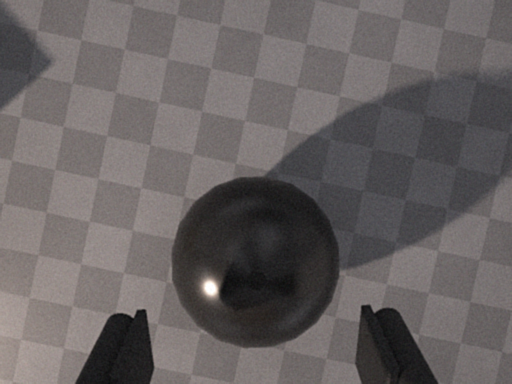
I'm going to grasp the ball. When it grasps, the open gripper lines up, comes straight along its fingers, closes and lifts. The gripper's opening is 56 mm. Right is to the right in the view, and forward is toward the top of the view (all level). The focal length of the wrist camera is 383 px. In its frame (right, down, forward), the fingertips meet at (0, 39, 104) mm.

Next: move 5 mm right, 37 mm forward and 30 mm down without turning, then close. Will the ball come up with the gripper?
No.

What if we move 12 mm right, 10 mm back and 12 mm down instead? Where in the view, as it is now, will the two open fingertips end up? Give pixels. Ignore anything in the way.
(202, 355) and (386, 351)

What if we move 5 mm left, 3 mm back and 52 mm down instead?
(173, 292) and (311, 290)

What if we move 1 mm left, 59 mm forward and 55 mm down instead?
(182, 140) and (319, 138)
